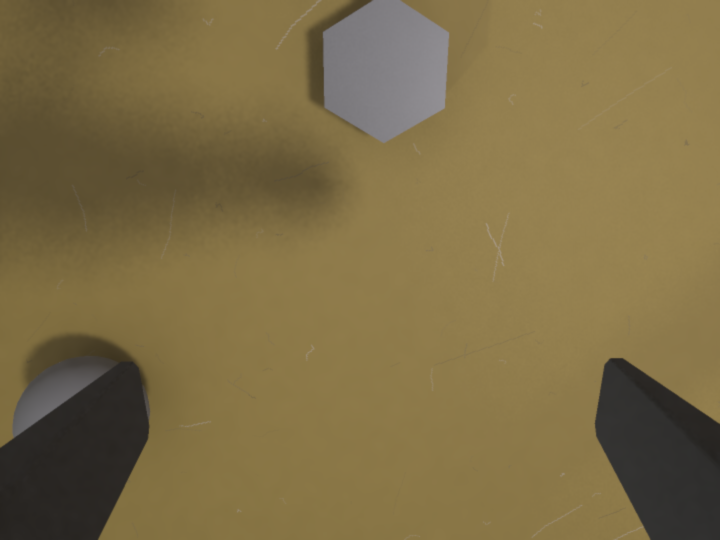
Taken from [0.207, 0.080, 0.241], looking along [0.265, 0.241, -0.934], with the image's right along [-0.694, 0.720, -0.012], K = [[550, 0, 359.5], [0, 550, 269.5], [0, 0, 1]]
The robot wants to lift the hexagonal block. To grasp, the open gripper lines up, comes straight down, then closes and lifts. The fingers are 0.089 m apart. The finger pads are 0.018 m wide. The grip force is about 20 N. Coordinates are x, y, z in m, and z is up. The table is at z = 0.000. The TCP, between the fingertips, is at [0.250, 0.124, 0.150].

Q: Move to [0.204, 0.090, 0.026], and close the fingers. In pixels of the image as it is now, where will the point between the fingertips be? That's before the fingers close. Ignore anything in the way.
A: [390, 72]

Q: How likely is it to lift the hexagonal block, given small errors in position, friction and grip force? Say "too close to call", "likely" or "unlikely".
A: unlikely
